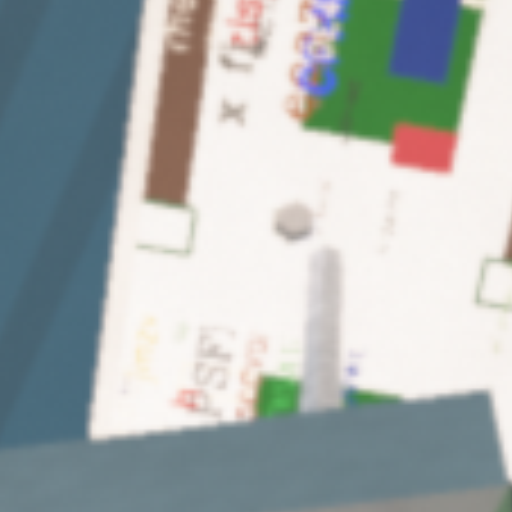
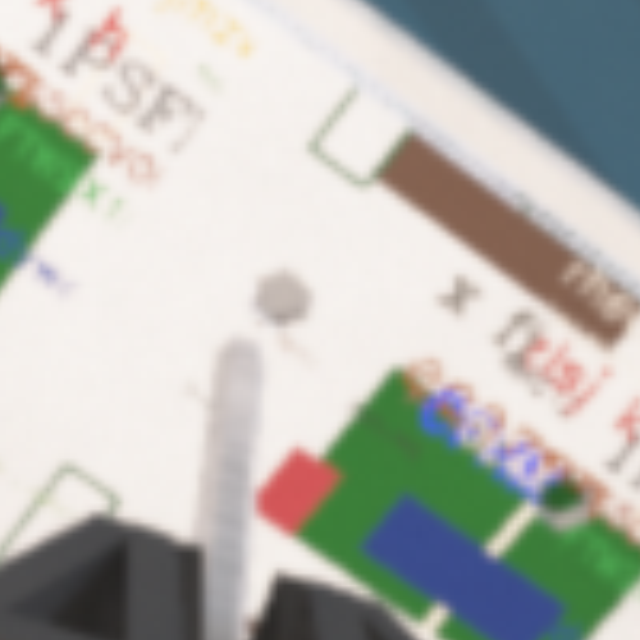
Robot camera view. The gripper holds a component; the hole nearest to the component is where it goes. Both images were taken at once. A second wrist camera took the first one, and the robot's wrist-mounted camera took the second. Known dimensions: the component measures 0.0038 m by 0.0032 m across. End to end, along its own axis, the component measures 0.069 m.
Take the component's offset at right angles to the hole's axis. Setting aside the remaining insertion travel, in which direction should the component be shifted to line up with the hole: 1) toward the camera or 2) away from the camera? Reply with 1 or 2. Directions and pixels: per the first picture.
1

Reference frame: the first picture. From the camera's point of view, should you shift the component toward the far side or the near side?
The near side

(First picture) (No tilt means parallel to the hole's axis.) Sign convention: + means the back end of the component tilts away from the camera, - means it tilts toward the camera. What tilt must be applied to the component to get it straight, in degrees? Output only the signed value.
-2.2

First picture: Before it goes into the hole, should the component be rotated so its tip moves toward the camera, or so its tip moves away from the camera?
It should be rotated so its tip moves away from the camera.

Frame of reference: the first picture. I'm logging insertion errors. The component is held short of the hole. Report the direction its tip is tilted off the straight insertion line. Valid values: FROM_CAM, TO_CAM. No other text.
TO_CAM

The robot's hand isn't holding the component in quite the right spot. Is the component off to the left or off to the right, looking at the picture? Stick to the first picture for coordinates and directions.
It's off to the right.

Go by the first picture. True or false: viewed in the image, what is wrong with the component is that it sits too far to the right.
True
